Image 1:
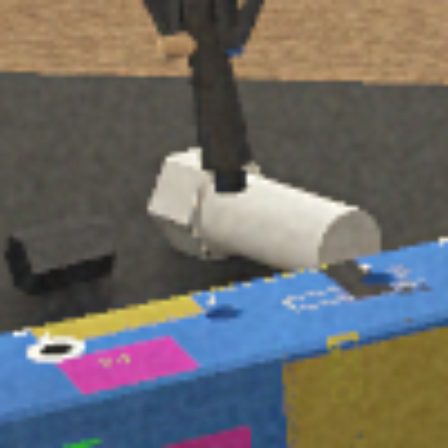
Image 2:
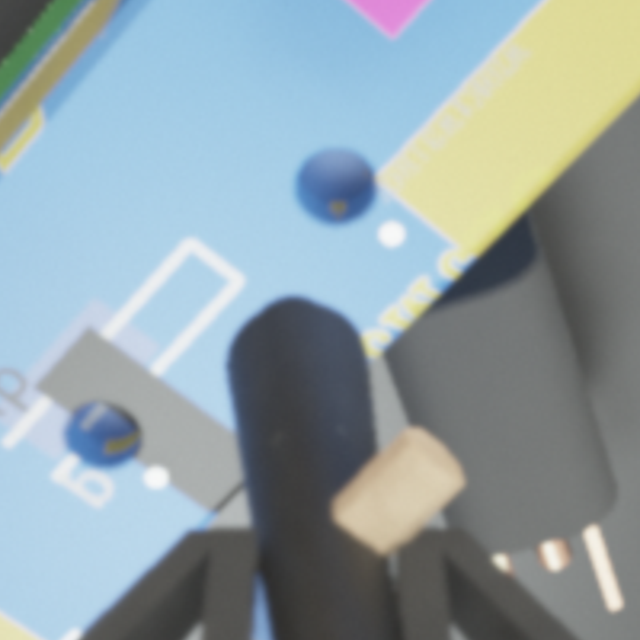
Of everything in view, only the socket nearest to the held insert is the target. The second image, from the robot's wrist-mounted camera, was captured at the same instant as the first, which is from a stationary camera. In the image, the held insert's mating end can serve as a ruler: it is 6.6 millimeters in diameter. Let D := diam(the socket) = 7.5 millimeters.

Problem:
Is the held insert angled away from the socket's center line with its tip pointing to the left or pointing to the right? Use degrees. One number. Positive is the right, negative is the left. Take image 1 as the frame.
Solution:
5
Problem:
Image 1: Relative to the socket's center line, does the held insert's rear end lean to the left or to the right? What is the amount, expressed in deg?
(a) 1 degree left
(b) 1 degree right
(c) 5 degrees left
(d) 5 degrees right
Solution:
c
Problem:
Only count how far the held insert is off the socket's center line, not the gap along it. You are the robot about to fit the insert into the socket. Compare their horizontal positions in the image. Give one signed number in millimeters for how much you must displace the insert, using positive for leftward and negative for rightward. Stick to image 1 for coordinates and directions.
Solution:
+3.6 mm
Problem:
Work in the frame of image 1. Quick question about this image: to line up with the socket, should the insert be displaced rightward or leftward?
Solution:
It should be displaced leftward.
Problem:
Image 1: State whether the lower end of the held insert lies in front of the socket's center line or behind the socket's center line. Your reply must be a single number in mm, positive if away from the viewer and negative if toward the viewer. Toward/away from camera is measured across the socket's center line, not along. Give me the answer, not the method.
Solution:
-0.8
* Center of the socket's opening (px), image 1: [224, 312]
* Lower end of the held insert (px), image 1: [231, 190]
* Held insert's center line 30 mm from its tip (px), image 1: [207, 46]
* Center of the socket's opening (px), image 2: [336, 187]
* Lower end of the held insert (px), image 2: [292, 331]
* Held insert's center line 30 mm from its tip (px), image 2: [323, 554]
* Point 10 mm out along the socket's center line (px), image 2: [336, 231]
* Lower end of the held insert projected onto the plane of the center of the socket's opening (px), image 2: [298, 198]
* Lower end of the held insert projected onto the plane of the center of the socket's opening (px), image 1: [241, 312]
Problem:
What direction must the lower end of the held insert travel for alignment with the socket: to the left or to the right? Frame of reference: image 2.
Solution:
Right
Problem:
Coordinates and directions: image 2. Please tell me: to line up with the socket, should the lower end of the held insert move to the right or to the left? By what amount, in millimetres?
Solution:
Right, 3.5 mm
